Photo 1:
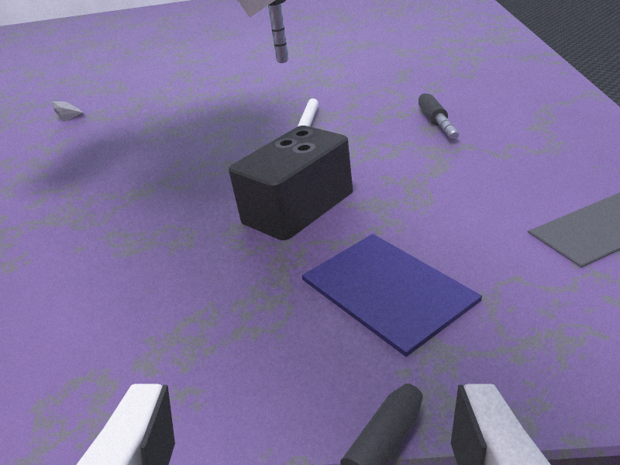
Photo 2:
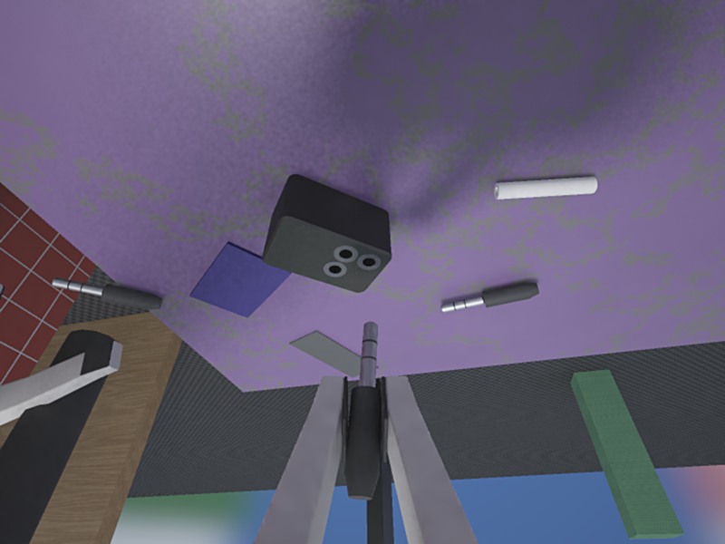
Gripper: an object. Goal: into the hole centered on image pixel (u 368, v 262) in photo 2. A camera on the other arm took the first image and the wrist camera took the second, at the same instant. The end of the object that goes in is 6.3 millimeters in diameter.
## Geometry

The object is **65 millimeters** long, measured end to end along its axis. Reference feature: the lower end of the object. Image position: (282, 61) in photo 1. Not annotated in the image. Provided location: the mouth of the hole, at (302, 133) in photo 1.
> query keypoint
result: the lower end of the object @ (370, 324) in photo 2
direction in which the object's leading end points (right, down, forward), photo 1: [0.11, 0.77, 0.62]
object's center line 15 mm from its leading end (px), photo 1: (278, 32)
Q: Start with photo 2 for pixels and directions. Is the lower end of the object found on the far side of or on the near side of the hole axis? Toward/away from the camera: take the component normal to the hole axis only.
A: near side
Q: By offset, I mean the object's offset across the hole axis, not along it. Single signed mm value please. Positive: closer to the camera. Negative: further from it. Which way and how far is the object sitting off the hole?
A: 4.8
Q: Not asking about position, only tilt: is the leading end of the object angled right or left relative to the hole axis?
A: right
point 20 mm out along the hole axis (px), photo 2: (369, 293)
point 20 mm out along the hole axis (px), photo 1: (297, 99)
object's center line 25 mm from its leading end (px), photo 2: (367, 379)
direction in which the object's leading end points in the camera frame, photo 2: [0.07, -0.78, 0.63]
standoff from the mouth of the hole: 4.05 cm
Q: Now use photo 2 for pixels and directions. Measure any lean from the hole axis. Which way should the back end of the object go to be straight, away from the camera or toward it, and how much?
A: Toward the camera, 2 degrees.
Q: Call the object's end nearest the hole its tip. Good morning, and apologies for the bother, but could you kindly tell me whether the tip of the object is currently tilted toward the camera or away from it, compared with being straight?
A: Toward
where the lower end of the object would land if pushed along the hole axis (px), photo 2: (369, 255)
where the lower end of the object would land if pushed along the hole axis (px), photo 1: (294, 133)
